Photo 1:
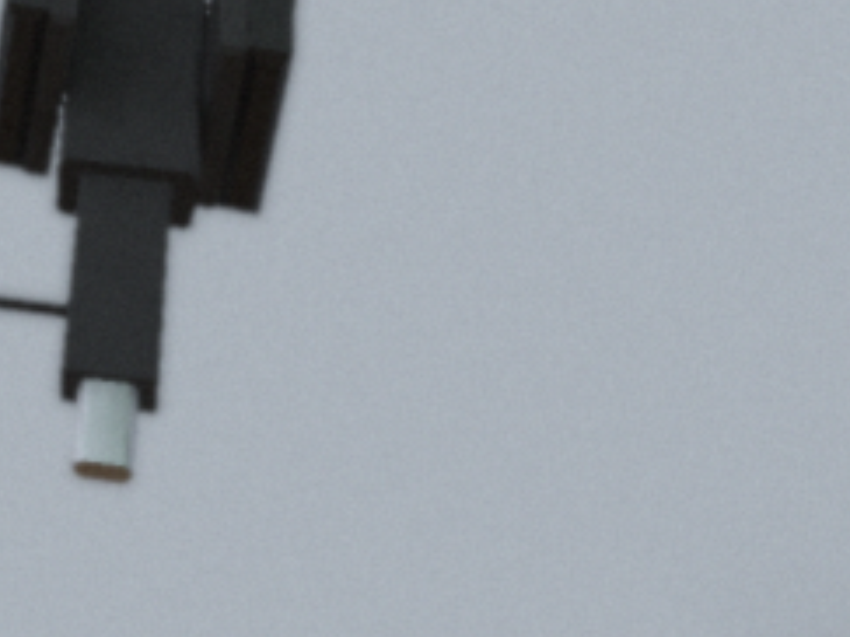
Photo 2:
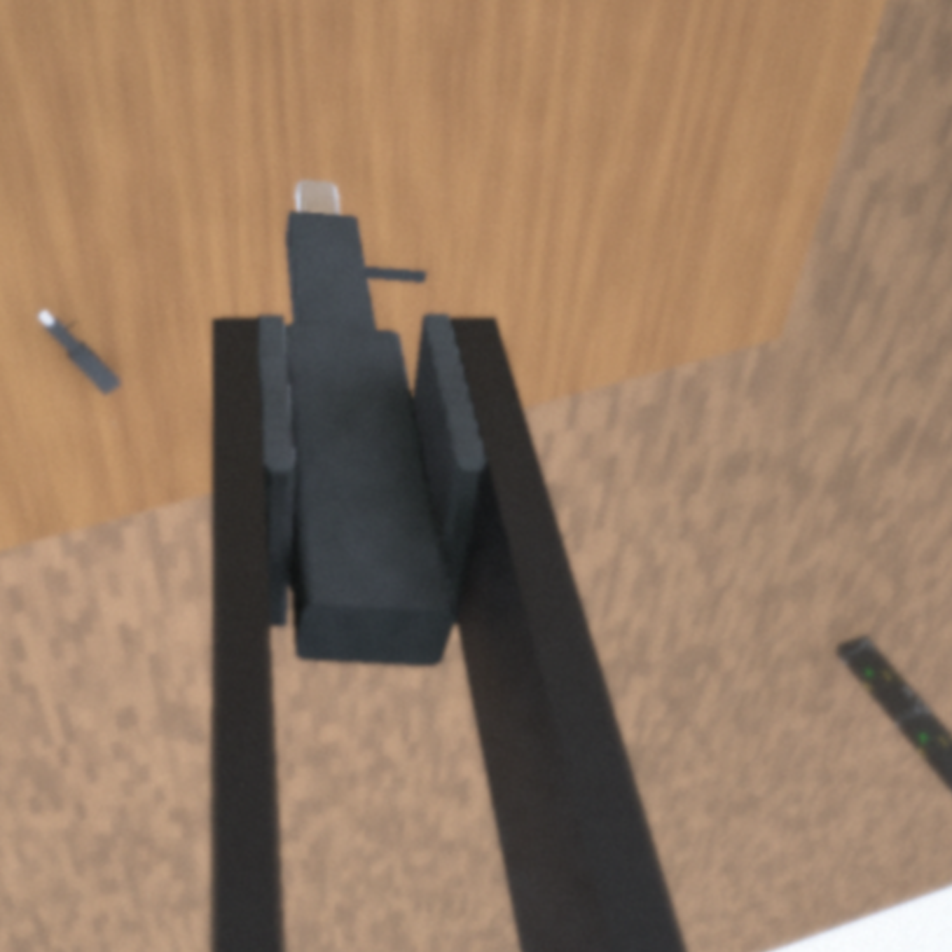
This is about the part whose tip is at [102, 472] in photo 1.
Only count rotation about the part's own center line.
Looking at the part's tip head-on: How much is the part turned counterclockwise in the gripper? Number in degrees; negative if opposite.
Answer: 5
